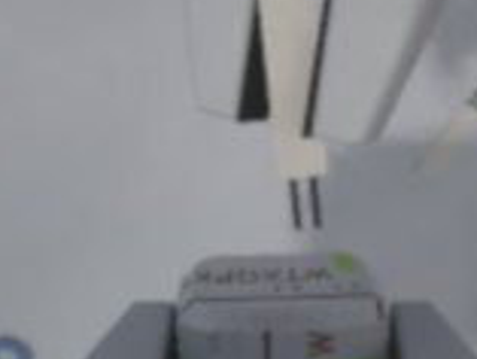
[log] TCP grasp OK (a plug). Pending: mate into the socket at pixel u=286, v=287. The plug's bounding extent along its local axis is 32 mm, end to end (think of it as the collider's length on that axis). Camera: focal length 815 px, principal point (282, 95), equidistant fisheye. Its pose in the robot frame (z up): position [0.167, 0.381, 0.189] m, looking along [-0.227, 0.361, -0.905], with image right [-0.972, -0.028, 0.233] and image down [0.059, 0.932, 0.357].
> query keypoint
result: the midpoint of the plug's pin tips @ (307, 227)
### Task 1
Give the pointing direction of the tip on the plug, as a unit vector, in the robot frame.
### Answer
[-0.09, 0.98, 0.20]
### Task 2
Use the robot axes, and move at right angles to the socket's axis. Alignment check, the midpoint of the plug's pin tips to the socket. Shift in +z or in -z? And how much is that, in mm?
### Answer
-z, 3 mm
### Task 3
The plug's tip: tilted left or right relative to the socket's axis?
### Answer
Right
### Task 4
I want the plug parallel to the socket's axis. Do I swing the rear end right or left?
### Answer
Right
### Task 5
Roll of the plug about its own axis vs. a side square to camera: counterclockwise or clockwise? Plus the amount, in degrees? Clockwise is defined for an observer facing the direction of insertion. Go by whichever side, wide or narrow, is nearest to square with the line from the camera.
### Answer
Unclear from this view: somewhere between 32 deg clockwise and 20 deg counterclockwise. A closer look or another angle would help.
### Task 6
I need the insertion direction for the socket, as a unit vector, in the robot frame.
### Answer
[0.00, 0.99, 0.15]
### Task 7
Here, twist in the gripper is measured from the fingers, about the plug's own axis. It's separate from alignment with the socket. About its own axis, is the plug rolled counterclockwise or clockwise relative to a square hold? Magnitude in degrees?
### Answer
Can't tell exactly from this view: somewhere between 1 deg clockwise and 50 deg counterclockwise. I'd look again from closer, or from another side.
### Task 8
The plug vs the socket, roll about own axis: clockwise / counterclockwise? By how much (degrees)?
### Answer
Hard to tell from this view: probably between 7 deg clockwise and 44 deg counterclockwise. A closer look or another angle would help.
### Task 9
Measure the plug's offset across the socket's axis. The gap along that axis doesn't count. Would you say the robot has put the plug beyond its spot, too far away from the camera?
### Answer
No
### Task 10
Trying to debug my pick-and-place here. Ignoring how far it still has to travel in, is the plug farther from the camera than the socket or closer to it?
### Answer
Closer
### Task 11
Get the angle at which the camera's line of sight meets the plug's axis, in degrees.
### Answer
69 deg
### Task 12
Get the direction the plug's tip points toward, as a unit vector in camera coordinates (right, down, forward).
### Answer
[0.10, 0.98, 0.19]
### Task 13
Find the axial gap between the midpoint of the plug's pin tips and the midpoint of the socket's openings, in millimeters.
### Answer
10 mm
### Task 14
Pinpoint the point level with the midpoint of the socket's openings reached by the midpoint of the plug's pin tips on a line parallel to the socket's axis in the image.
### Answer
(307, 296)
